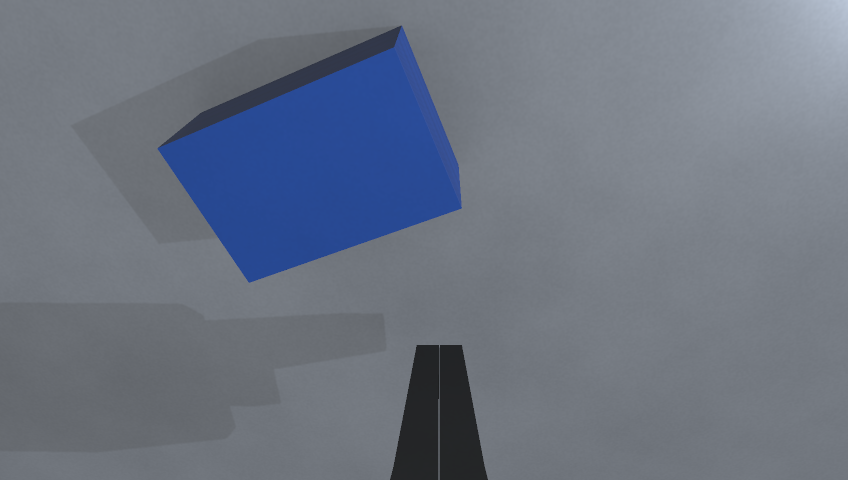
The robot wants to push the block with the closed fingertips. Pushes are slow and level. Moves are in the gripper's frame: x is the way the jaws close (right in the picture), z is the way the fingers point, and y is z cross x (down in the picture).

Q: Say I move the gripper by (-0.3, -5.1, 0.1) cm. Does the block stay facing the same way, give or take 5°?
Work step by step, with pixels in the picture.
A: The push goes from (439, 361) to (420, 144).
In the picture, it goes mostly up.
The center of mass is at (323, 157). Projected to the push's height, it's at (320, 164).
The push's line passes right of the center of mass.
Pushing up, right of the center of mass, turns it counterclockwise.
Answer: No.

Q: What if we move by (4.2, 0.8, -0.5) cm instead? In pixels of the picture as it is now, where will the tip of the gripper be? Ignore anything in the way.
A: (626, 404)

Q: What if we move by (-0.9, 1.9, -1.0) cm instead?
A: (397, 455)
